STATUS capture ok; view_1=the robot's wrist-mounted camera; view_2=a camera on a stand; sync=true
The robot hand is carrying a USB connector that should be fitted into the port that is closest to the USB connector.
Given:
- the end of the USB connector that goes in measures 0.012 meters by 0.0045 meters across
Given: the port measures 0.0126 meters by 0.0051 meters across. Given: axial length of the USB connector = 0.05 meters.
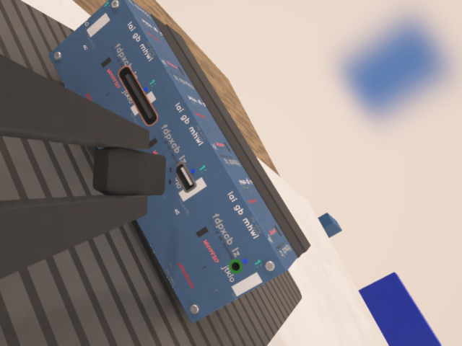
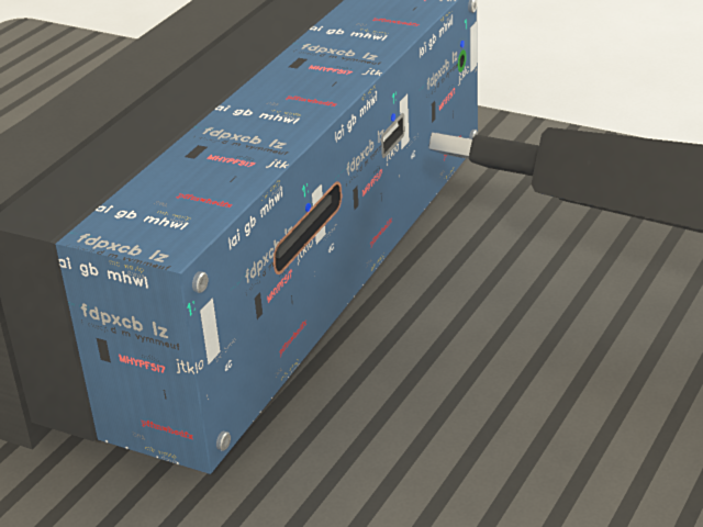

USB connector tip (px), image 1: [171, 176]
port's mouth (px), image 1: [184, 177]
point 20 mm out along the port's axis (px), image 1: [164, 176]
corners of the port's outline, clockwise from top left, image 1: [174, 168], [182, 163], [194, 185], [186, 191]
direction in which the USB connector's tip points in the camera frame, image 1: [0.32, 0.05, 0.95]
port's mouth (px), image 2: [393, 135]
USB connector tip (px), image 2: [438, 143]
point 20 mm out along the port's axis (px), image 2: [463, 147]
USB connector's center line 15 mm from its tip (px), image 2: [491, 153]
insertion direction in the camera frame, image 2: [-0.90, -0.20, 0.40]
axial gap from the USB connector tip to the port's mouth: 12.9 mm
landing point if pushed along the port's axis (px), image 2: [392, 135]
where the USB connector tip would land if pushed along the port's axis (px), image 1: [184, 176]

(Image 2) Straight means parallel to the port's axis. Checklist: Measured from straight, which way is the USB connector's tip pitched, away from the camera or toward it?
The tip is pitched 2° away from the camera.

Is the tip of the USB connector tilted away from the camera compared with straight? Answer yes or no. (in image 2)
yes

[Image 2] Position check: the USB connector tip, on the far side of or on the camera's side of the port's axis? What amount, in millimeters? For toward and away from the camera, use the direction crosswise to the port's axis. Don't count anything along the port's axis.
0.2 mm to the camera's side

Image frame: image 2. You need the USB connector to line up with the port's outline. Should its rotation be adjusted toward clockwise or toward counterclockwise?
It should be adjusted toward counterclockwise.

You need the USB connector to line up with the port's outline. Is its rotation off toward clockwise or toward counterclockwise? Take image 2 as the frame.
It's off toward clockwise.

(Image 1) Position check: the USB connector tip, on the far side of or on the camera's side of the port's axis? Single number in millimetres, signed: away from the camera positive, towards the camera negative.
0.1
